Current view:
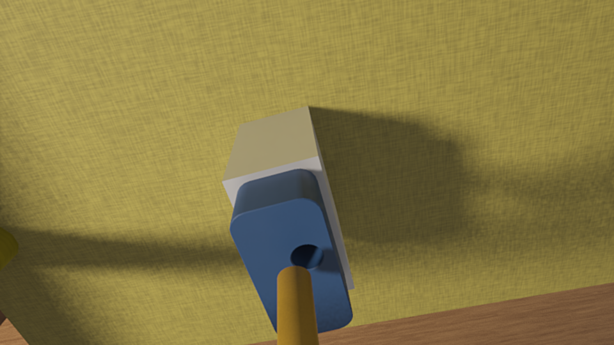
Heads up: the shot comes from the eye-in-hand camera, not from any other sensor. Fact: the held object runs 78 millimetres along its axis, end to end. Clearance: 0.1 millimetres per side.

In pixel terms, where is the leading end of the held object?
(294, 279)
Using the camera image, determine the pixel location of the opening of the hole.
(307, 257)
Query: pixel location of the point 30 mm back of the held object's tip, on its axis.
(297, 327)
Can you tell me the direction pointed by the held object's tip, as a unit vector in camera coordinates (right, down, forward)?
[-0.07, -0.46, 0.88]
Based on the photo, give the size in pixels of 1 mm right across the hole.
1.8
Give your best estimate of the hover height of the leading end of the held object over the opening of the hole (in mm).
16.5 mm
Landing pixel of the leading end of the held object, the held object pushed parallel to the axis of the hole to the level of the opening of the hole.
(293, 257)
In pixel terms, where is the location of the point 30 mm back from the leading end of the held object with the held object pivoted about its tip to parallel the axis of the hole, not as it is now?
(296, 327)
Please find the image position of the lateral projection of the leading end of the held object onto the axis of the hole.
(309, 278)
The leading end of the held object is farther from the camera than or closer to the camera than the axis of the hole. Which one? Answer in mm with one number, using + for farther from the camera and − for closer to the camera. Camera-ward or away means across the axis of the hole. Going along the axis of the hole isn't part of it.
-0.6
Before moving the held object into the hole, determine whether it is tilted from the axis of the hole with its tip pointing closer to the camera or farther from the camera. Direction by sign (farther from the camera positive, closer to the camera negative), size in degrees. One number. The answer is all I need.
-0.1
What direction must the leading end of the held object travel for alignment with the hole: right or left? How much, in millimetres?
Right, 7.8 mm
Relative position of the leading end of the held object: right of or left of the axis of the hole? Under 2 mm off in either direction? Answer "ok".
Left
